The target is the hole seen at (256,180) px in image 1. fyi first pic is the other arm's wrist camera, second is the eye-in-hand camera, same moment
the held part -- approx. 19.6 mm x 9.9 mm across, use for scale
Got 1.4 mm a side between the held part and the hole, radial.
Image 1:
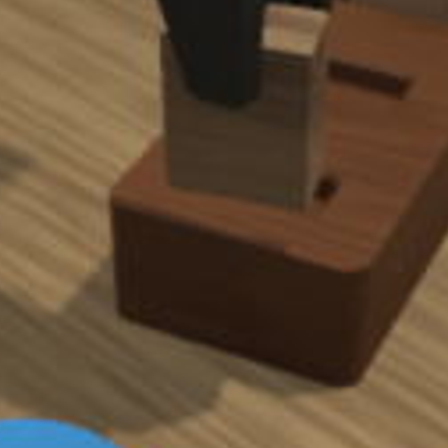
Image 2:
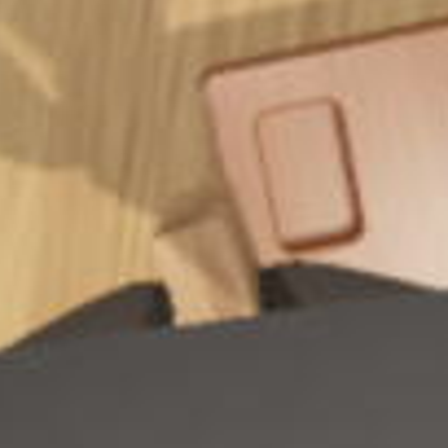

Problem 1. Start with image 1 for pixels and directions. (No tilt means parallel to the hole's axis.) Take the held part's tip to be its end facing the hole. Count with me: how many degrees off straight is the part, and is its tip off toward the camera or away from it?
5 degrees, away from the camera.
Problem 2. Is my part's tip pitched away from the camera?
Yes.
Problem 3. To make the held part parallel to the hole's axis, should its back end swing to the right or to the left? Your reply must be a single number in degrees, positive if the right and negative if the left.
0
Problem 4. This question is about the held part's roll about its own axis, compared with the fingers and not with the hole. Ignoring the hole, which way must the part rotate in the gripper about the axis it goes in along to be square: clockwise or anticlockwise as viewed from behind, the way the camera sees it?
clockwise
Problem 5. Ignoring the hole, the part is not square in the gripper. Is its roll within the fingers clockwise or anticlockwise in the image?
Anticlockwise
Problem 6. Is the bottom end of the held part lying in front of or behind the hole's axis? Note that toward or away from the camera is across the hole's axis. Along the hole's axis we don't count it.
In front
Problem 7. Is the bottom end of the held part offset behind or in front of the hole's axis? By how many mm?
16.6 mm in front
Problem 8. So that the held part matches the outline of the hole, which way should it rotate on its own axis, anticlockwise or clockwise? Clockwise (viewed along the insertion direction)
Clockwise
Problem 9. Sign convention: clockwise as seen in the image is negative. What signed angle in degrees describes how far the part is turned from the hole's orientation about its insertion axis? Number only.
8
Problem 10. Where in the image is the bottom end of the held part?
(245, 177)
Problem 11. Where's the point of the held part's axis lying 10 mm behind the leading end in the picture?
(245, 118)
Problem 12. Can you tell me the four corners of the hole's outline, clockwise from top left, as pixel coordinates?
(207, 141), (341, 177), (308, 222), (170, 184)
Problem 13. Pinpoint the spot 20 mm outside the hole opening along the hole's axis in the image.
(258, 65)
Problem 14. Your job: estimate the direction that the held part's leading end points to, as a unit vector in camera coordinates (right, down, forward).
[0.04, 0.62, 0.79]
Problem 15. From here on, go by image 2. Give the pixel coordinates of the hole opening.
(310, 177)
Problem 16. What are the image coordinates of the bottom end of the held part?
(220, 247)
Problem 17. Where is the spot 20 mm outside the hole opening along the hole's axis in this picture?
(323, 200)
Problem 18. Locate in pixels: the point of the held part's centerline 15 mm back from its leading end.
(215, 275)
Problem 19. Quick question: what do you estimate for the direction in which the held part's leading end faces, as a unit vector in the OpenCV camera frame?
[0.07, -0.17, 0.98]
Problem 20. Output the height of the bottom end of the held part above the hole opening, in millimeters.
12.0
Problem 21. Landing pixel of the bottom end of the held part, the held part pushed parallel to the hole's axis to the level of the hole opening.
(218, 230)
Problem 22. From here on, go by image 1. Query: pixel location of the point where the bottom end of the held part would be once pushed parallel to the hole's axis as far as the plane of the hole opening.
(244, 247)
